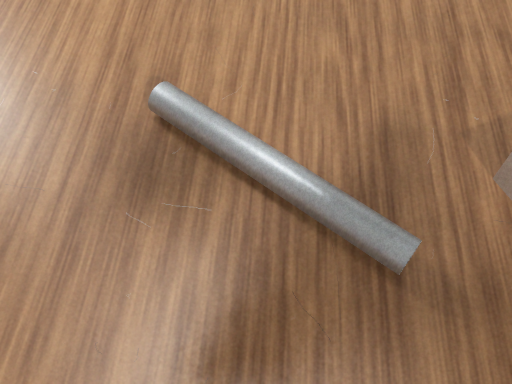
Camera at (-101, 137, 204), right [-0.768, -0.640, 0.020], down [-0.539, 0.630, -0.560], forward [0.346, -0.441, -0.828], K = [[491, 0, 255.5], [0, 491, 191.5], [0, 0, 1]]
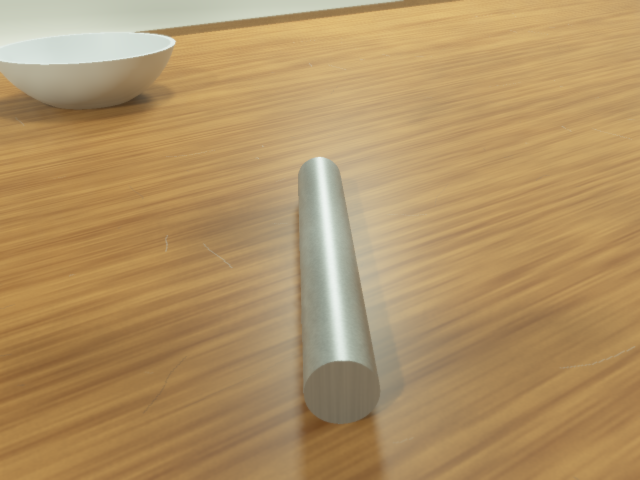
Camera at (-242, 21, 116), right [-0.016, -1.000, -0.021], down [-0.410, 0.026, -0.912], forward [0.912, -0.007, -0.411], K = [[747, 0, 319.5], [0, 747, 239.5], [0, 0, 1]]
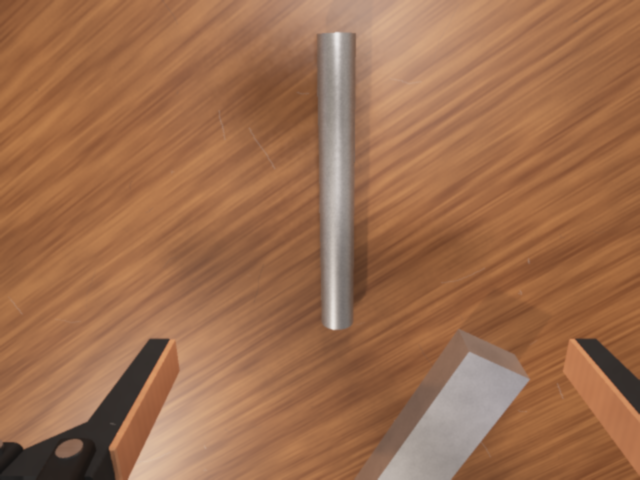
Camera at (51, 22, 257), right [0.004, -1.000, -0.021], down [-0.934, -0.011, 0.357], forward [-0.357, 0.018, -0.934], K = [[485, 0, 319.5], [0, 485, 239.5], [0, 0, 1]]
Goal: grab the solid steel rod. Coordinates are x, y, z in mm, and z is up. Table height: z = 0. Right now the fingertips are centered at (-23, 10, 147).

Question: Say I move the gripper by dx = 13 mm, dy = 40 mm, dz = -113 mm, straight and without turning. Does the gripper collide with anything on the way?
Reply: No.
